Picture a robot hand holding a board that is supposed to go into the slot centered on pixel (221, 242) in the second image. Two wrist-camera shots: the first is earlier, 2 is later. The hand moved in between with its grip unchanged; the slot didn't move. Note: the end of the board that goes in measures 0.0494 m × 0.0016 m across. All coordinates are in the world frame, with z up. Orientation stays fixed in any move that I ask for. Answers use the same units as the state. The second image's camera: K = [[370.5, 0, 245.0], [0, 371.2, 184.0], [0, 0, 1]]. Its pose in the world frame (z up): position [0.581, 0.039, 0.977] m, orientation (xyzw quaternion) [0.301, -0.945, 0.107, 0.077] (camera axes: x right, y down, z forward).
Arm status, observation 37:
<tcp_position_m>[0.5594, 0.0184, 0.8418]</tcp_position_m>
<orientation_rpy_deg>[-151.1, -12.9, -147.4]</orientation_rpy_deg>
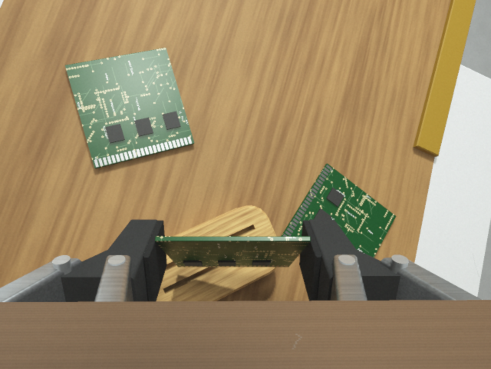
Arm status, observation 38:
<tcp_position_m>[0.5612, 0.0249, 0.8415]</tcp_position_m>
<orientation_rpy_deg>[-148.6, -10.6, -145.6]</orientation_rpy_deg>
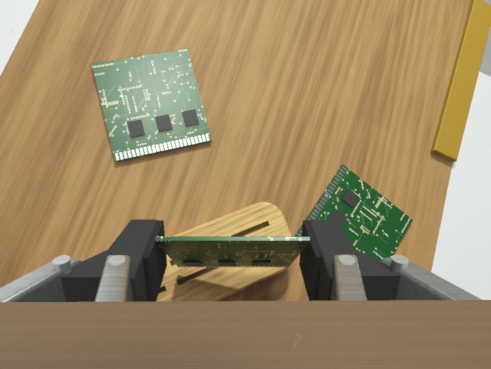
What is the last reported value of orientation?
[-148.6, -10.6, -145.6]
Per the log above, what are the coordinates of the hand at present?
[0.5612, 0.0249, 0.8415]
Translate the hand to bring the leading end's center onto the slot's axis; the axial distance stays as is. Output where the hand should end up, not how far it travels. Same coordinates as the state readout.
[0.5706, 0.0191, 0.8415]
